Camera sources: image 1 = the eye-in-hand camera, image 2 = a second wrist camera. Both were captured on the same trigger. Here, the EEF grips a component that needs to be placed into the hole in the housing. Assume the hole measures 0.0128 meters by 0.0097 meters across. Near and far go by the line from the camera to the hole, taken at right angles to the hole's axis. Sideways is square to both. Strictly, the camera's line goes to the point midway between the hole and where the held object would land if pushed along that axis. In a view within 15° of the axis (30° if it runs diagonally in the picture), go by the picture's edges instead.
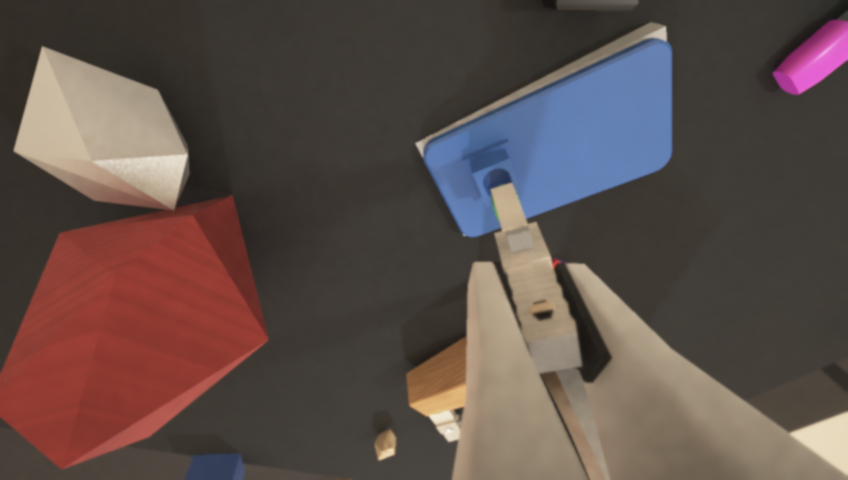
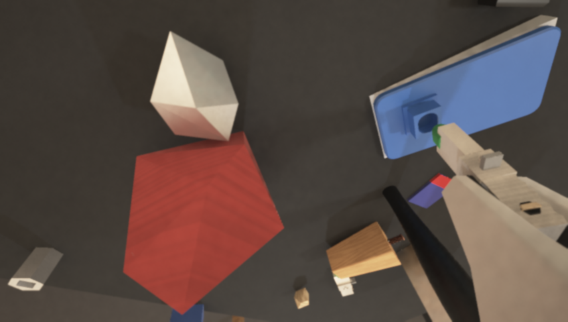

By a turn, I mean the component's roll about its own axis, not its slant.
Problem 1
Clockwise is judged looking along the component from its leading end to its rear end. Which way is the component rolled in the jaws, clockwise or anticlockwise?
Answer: Clockwise
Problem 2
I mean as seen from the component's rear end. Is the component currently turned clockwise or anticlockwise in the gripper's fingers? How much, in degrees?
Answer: 24 degrees anticlockwise
